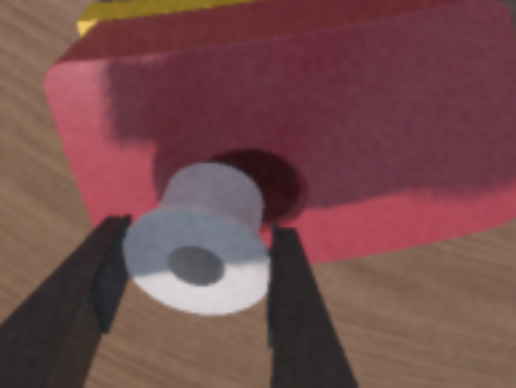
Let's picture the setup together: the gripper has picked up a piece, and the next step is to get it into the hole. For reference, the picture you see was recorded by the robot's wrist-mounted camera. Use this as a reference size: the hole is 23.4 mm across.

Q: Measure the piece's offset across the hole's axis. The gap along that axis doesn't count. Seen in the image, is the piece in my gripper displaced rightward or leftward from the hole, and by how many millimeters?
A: Leftward, 8.4 mm

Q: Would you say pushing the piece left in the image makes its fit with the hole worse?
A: Yes

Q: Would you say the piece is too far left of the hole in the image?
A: Yes

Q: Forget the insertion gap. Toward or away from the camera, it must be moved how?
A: Toward the camera

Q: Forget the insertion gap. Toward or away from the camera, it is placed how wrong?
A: Too far away from the camera

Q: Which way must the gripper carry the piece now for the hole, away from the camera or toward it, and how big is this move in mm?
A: Toward the camera, 2.8 mm.
